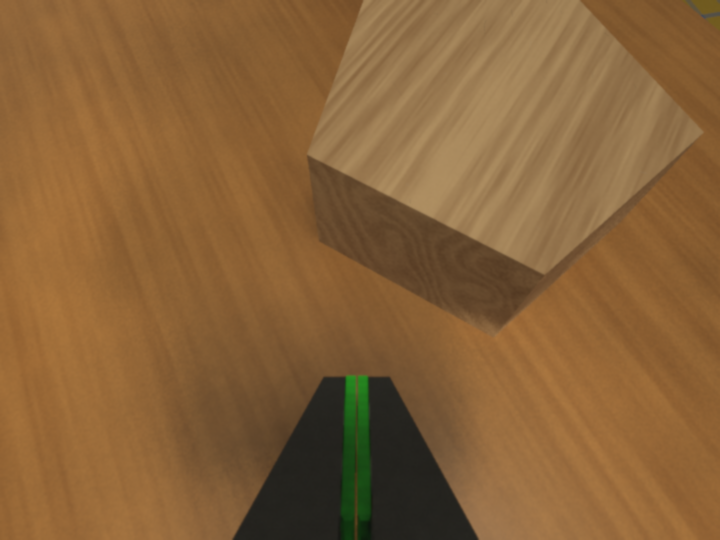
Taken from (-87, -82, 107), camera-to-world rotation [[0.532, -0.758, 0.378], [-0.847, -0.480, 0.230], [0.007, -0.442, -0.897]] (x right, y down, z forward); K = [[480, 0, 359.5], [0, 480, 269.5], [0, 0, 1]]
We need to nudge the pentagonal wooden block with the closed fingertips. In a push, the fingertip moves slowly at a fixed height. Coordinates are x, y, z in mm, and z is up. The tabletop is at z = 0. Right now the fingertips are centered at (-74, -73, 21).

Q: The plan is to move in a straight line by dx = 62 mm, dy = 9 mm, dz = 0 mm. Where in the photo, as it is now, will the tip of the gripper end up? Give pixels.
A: (468, 150)

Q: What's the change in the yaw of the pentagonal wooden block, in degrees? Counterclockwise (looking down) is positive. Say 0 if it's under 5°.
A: 0

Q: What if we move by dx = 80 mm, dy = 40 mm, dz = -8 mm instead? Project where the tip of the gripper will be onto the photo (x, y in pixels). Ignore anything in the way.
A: (389, 78)

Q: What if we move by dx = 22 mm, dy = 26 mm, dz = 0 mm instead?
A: (309, 245)
